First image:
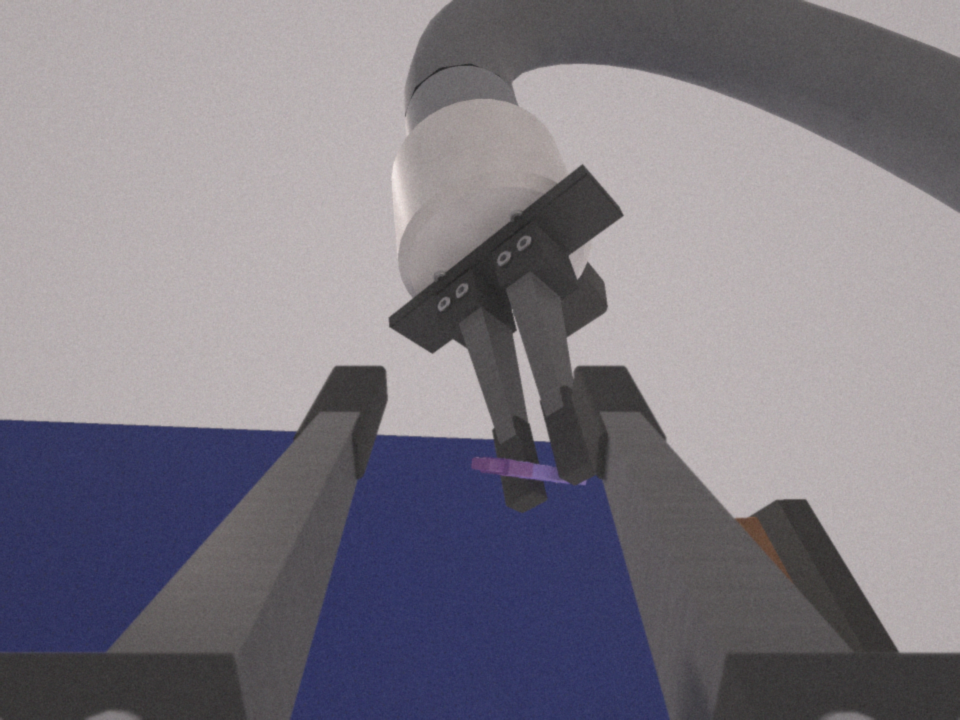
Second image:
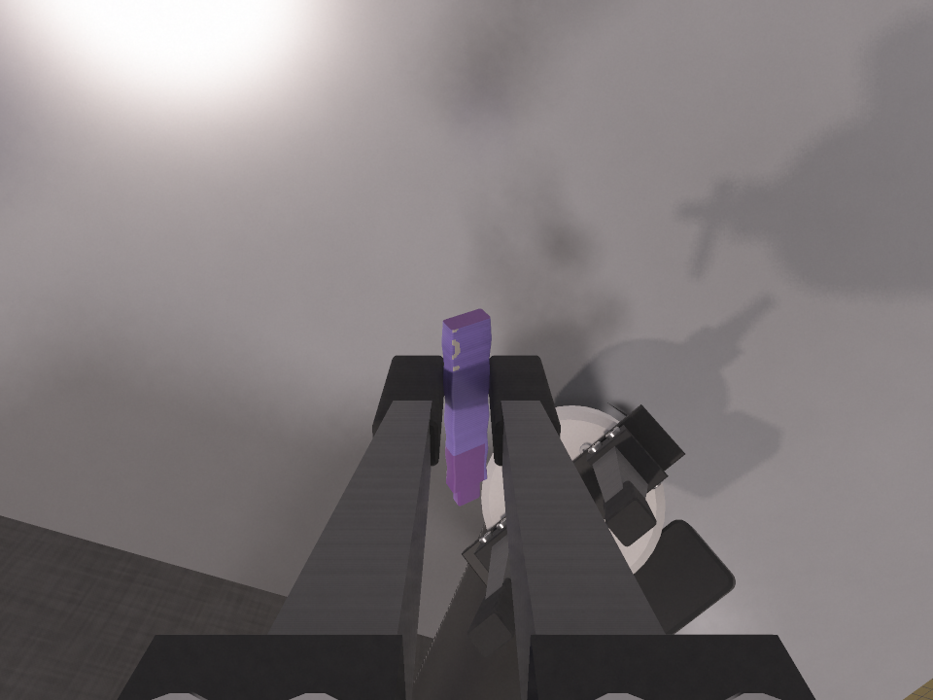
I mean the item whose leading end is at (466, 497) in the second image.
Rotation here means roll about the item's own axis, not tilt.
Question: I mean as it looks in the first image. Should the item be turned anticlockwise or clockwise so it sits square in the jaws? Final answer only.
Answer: Anticlockwise

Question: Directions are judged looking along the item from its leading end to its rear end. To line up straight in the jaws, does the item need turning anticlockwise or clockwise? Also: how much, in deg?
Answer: 30 degrees anticlockwise

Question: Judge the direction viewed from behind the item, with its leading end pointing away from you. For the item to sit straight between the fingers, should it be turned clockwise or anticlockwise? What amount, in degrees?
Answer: 30 degrees clockwise
